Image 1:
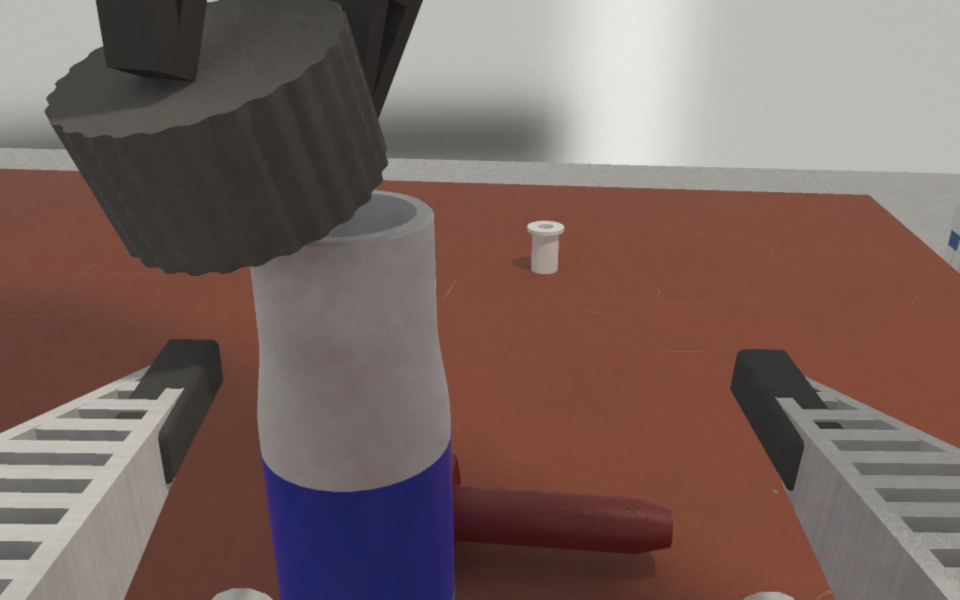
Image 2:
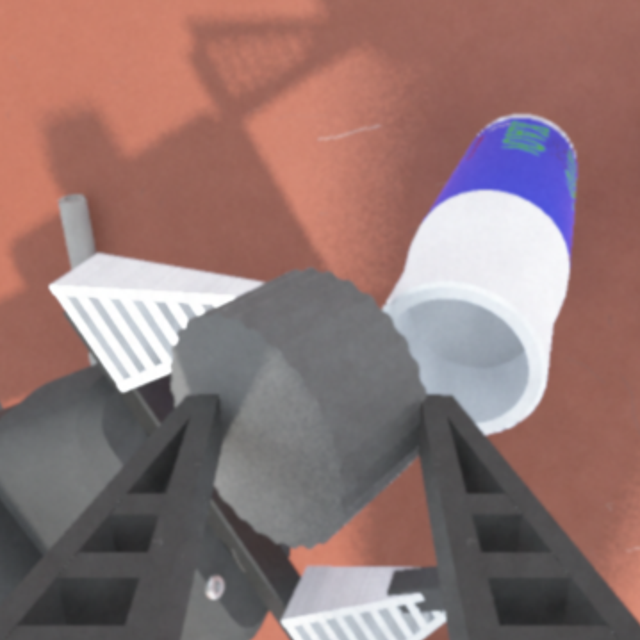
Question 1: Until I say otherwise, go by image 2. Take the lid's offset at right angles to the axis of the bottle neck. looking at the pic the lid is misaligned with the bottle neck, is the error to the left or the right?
to the left
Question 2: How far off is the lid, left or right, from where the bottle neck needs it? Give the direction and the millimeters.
17.1 mm left
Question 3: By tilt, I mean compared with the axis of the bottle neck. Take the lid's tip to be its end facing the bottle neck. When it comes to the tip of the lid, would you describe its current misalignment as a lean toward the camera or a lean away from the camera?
Toward
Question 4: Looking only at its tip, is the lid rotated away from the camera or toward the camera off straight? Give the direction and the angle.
Toward the camera, 7.3°
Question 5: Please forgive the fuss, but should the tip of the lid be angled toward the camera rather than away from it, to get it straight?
No
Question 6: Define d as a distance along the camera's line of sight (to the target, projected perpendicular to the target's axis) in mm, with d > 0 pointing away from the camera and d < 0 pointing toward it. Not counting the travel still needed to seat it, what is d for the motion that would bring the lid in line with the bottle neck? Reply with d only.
-6.6
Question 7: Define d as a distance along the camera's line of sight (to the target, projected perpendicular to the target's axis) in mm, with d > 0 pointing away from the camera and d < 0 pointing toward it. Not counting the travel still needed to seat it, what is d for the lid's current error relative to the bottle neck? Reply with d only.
6.6
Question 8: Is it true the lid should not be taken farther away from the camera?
Yes
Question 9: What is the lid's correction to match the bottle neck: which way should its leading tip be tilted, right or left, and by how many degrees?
Left, 20.2 degrees
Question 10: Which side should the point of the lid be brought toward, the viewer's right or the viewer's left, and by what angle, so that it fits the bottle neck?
The viewer's left, 20.2°
